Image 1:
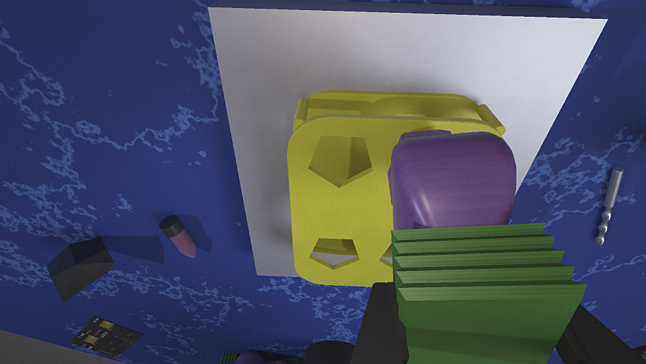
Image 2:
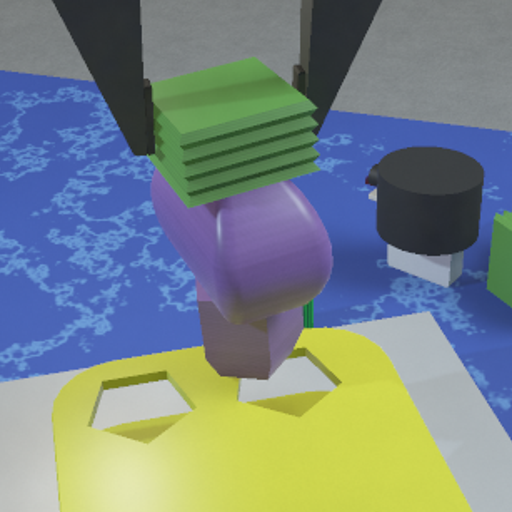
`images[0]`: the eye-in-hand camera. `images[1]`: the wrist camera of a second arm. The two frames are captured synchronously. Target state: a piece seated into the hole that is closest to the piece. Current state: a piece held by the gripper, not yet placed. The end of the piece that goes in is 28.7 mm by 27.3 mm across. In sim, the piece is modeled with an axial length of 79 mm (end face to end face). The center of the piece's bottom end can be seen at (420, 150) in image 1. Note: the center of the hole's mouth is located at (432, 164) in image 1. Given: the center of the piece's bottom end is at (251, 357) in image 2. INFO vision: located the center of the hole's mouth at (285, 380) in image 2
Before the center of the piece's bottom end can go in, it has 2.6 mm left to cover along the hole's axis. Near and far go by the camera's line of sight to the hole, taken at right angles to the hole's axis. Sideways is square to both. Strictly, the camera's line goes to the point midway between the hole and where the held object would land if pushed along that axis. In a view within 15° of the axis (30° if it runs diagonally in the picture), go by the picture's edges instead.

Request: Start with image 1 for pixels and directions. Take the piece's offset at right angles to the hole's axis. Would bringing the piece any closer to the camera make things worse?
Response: Yes
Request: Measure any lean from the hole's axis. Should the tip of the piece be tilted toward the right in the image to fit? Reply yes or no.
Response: no
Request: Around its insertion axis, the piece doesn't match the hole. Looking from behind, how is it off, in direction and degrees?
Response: Counter-clockwise by 10.2°
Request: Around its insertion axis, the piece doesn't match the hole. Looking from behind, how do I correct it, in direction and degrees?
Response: Clockwise by 10.2°
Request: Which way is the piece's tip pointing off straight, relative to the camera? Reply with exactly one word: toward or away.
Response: away
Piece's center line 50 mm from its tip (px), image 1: (448, 241)
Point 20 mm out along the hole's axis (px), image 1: (444, 194)
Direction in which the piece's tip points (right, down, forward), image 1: [0.08, -0.60, 0.79]
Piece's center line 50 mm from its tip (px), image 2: (233, 199)
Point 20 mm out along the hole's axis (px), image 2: (283, 320)
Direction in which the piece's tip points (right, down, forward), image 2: [0.12, 0.84, 0.53]
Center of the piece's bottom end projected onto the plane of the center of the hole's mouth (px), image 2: (251, 364)
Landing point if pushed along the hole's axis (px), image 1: (419, 146)
